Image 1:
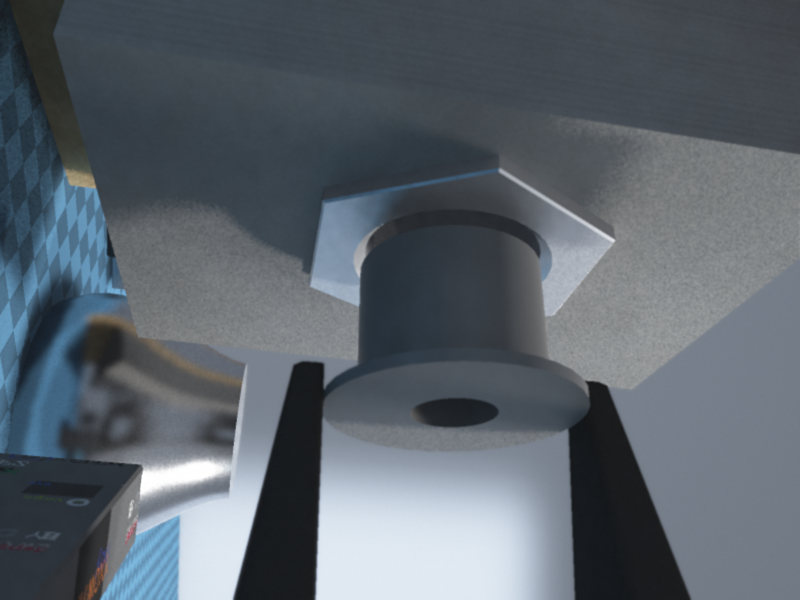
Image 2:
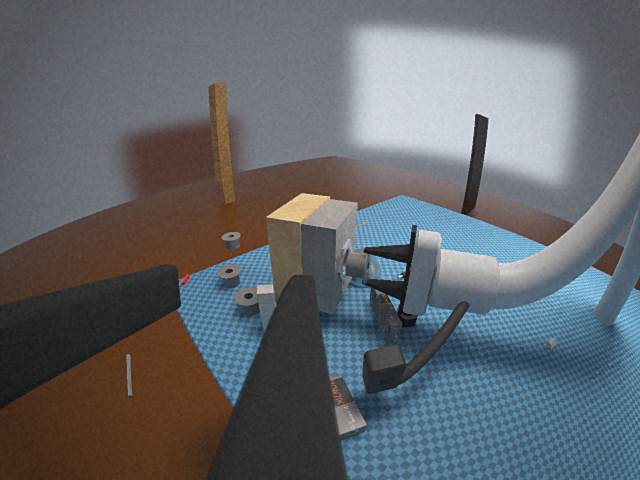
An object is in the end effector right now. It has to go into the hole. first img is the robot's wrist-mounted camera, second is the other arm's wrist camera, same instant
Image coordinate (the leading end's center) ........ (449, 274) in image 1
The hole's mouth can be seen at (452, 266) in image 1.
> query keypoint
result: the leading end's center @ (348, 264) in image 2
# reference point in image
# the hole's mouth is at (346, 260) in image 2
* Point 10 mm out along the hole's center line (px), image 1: (452, 314)
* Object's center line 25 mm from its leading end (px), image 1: (454, 408)
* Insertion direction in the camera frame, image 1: [0.03, -0.89, 0.46]
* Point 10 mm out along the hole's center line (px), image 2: (353, 262)
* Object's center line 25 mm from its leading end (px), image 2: (367, 267)
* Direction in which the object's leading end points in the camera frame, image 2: [-0.93, -0.14, 0.35]
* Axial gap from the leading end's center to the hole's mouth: 4 mm
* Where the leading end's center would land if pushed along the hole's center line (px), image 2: (345, 263)
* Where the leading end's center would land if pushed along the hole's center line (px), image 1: (449, 253)
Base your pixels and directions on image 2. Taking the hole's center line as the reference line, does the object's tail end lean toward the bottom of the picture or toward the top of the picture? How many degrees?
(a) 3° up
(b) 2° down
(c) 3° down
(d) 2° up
d
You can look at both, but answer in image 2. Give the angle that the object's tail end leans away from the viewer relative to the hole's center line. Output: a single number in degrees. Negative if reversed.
-1
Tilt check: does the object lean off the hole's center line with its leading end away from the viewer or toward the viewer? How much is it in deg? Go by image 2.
Away, 1°
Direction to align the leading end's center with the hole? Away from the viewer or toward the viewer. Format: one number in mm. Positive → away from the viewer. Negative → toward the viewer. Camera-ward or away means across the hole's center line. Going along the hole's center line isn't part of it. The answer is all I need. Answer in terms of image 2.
3
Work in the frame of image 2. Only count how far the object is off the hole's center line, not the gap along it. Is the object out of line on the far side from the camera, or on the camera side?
On the camera side, 3 mm.
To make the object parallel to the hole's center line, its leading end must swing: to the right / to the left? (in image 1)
Right
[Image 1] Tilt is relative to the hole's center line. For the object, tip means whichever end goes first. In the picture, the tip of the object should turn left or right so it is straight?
right
